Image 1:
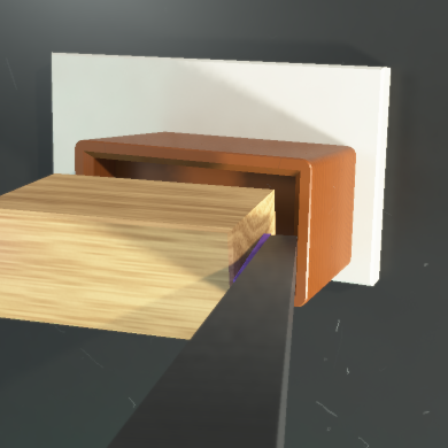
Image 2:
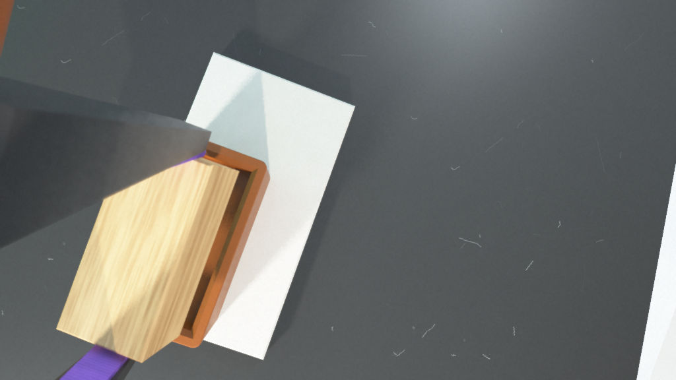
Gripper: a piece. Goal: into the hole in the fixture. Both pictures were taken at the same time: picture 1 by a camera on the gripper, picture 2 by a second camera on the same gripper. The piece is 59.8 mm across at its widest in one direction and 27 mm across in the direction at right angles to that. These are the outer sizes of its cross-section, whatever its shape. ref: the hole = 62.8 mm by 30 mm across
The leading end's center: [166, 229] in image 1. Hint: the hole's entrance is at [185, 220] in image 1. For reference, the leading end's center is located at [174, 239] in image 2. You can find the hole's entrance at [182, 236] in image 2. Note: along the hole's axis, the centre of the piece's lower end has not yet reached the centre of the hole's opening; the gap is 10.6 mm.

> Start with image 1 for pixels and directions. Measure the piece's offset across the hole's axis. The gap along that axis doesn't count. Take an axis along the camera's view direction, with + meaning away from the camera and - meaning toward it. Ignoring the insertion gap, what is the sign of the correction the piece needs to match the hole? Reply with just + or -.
+
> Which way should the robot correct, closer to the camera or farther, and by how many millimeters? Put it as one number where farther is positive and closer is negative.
+1 mm
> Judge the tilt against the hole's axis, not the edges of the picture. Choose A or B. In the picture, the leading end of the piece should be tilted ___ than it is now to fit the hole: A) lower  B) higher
A
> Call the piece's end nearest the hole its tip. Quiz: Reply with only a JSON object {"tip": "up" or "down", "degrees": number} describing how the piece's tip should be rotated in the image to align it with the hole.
{"tip": "down", "degrees": 9.6}
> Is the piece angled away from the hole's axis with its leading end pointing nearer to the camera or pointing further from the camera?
further
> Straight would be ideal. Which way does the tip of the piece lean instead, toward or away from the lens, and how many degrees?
Away from the lens, 1.7°
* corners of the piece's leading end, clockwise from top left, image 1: [60, 175], [272, 191], [274, 284], [70, 264]
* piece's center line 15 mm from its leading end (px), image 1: [136, 252]
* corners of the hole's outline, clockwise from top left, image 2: [175, 143], [251, 171], [189, 332], [109, 305]
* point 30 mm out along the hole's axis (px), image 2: [160, 239]
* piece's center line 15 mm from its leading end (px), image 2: [155, 243]
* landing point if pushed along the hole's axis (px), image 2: [181, 238]
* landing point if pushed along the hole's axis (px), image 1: [188, 221]
